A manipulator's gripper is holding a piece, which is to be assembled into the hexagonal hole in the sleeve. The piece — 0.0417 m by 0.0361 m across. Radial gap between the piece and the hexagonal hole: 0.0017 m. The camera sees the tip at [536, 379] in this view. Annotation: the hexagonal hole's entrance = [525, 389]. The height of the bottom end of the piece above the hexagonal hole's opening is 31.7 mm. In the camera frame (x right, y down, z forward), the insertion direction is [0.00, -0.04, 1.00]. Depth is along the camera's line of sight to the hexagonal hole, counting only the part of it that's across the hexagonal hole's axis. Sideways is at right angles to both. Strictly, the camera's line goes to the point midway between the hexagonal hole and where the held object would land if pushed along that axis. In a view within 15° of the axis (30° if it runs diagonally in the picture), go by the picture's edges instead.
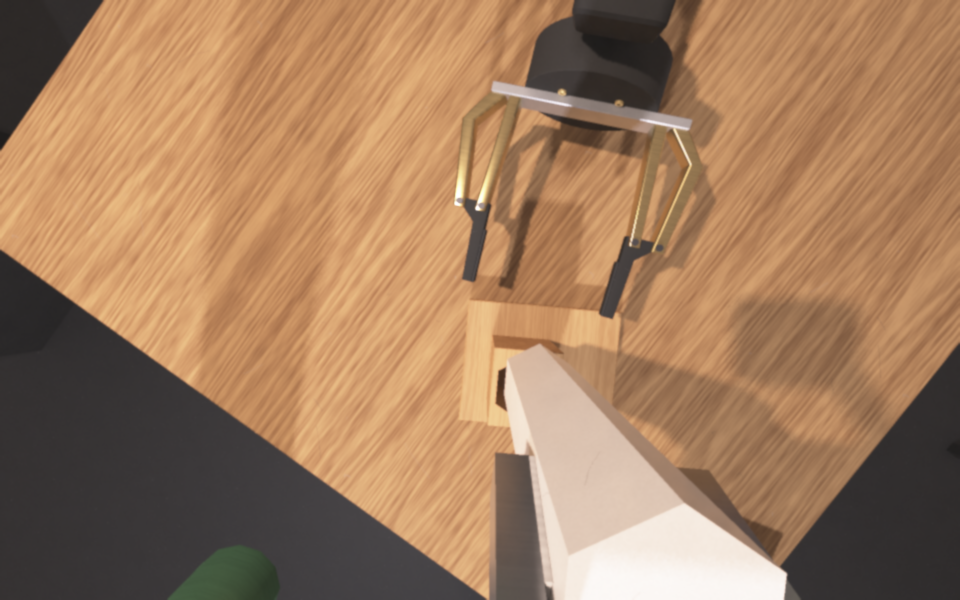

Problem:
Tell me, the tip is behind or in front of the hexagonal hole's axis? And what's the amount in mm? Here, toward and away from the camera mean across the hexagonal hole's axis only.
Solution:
13 mm in front
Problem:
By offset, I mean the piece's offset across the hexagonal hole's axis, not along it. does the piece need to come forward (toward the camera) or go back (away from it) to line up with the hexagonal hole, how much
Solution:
back, 13 mm
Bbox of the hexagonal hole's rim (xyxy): [495, 358, 556, 421]
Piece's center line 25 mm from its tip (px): [543, 392]
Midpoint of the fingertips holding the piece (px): [596, 483]
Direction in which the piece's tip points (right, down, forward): [0.00, -0.04, 1.00]
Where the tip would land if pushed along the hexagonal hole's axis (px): [529, 366]
